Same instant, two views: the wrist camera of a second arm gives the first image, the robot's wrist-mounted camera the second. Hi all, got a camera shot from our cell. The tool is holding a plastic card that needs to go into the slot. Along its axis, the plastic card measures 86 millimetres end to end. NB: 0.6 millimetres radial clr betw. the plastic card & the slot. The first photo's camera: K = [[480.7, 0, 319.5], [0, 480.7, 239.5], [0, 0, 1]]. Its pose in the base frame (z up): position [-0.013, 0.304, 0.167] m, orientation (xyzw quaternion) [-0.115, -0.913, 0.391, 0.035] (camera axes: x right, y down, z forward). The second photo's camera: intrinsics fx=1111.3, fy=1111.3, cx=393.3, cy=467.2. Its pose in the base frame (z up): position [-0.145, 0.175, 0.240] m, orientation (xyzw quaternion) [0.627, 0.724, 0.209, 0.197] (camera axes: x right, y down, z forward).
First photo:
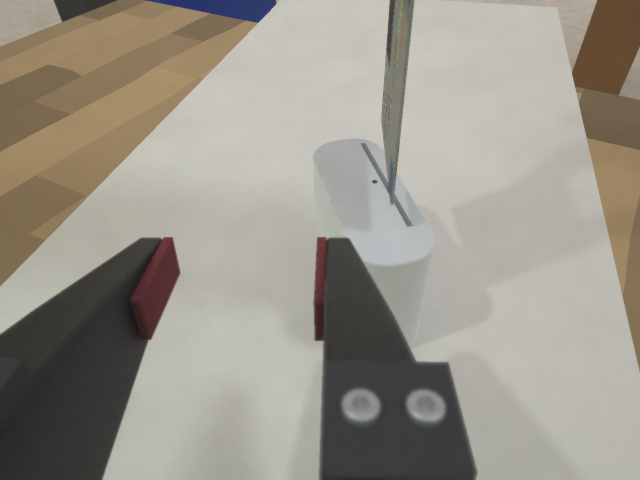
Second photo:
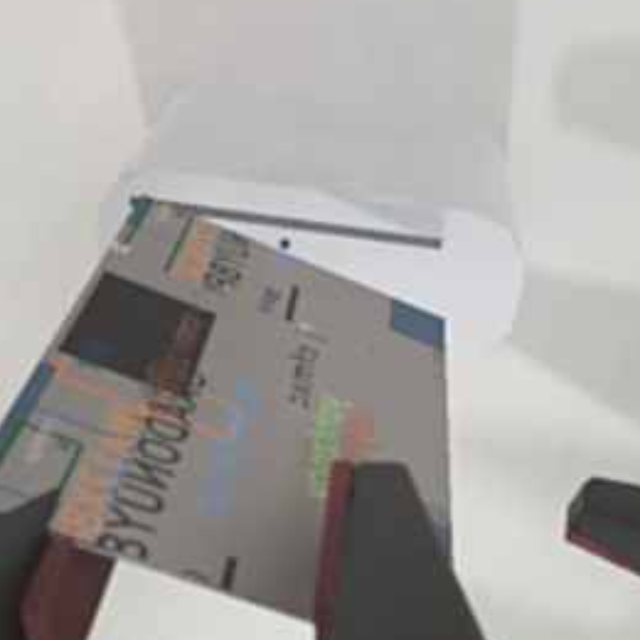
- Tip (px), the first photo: (386, 158)
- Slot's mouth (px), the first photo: (384, 180)
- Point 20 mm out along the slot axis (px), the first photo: (387, 135)
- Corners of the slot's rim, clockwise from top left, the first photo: (360, 144), (365, 143), (412, 225), (407, 226)
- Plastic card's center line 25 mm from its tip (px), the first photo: (391, 94)
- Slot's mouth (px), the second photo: (286, 223)
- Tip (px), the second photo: (297, 259)
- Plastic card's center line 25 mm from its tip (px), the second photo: (281, 325)
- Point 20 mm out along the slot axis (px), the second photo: (273, 268)
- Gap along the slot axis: 12.6 mm
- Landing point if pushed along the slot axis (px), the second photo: (304, 231)
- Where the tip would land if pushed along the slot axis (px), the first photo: (384, 185)
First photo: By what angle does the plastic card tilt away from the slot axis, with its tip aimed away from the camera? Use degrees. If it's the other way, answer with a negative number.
0.0
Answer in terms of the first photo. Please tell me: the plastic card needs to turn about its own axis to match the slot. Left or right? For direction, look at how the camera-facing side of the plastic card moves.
Right
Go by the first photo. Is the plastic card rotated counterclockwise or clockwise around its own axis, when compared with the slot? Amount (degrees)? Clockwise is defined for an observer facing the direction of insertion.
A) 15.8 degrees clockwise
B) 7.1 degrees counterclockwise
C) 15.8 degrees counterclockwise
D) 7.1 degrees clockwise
A
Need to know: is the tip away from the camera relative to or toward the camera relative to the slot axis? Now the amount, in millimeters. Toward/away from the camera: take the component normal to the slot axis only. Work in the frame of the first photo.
3.3 mm toward
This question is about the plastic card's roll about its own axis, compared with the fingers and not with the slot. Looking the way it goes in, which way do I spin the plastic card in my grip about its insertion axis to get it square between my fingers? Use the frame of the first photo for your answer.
Counterclockwise
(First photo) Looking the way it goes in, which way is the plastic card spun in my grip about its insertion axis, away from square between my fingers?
Clockwise
